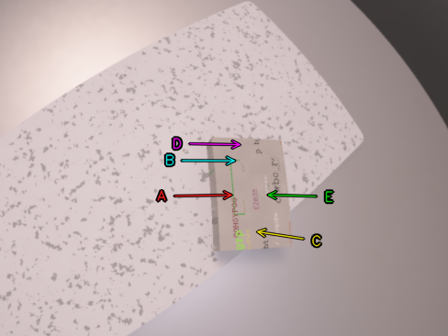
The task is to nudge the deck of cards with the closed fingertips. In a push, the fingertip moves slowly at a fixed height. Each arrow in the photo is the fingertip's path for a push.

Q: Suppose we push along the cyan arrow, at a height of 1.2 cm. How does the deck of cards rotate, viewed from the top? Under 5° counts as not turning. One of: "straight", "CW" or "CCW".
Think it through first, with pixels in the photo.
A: The push goes from (181, 160) to (234, 160).
In the photo, it goes mostly right.
The center of mass is at (250, 193).
The push's line passes above the center of mass.
Pushing right, above the center of mass, turns it clockwise.
Answer: CW
